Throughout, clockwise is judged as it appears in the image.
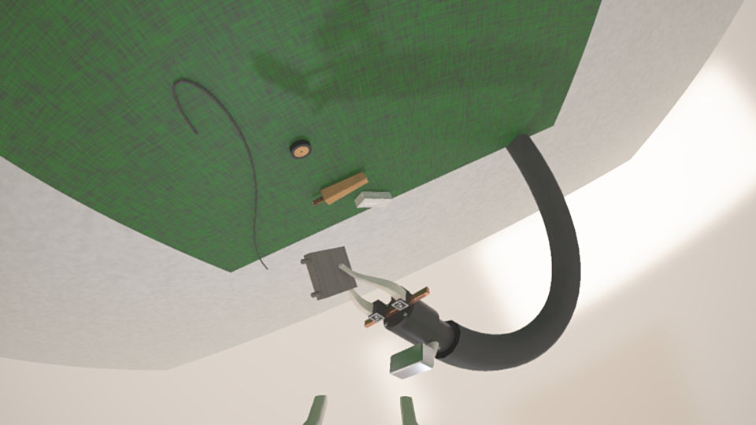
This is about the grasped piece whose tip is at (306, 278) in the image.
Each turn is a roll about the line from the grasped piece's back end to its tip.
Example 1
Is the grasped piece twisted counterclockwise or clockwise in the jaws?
clockwise
